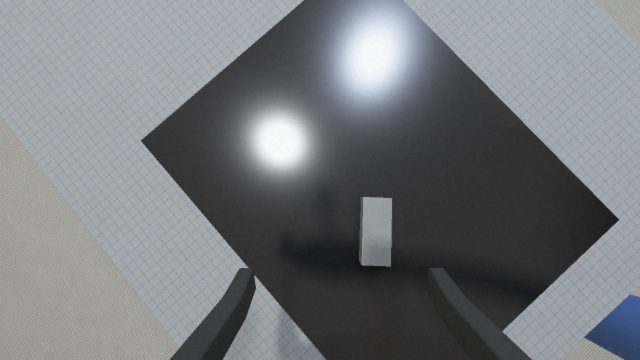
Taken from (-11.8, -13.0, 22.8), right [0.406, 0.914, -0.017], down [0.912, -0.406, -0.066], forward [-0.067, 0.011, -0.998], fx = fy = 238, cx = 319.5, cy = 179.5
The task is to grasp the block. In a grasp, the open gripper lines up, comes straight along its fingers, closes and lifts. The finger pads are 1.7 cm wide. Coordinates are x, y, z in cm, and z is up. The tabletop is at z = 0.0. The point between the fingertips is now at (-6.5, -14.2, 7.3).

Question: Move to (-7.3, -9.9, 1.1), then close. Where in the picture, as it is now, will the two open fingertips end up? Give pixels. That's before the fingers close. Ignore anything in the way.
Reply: (314, 226) and (436, 226)

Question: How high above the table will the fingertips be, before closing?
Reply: 1.1 cm

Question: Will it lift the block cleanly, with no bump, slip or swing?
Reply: Yes
